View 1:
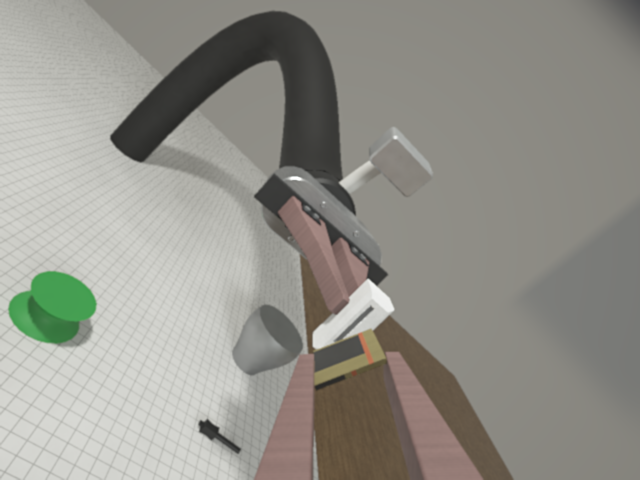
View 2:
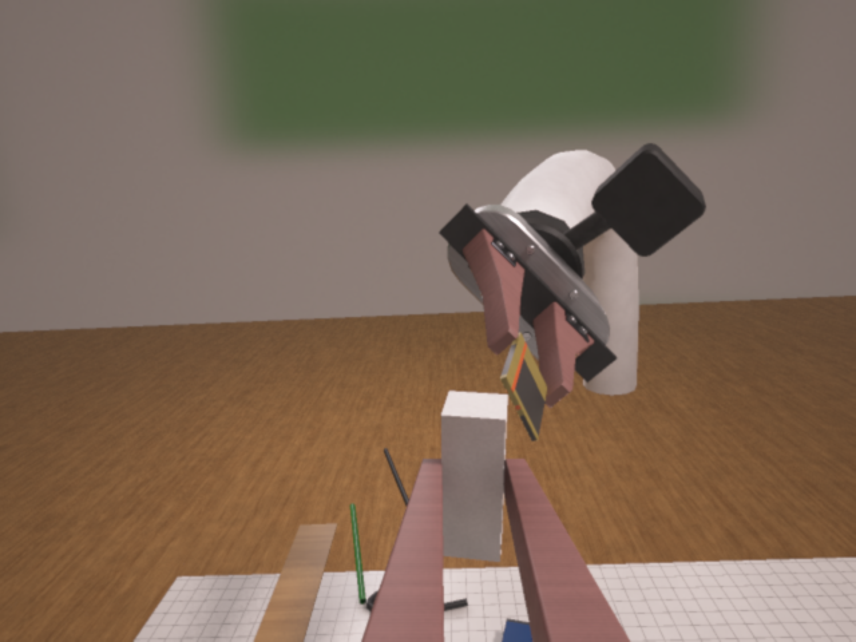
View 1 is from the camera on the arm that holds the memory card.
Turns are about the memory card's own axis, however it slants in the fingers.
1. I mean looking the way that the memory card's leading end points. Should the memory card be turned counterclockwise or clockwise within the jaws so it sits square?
clockwise
